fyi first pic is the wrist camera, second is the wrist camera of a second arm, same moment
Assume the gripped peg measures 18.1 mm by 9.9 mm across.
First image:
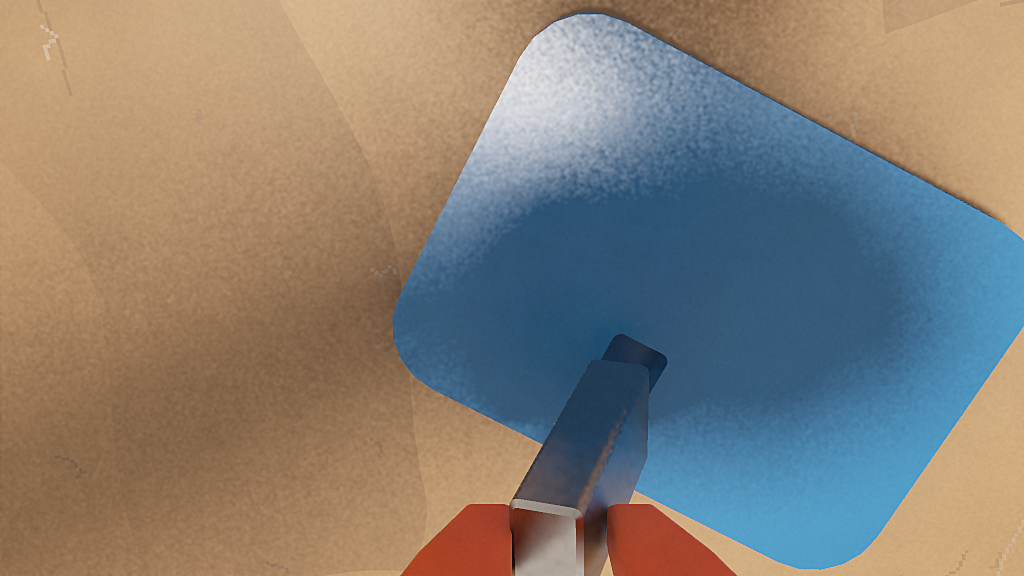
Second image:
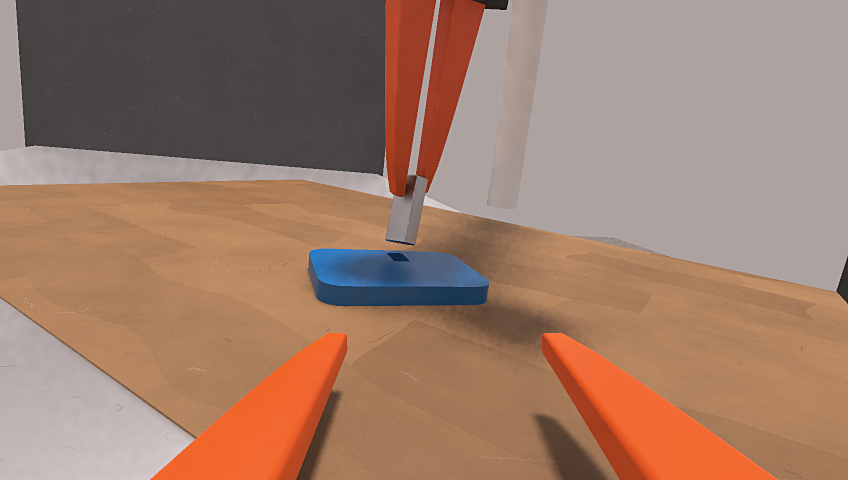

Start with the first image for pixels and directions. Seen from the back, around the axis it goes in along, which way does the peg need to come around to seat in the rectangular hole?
Clockwise

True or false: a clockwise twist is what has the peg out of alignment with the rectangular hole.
False

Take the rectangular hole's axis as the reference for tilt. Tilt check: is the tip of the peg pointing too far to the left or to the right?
right

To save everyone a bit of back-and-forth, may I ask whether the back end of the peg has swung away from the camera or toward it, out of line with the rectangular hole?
Away
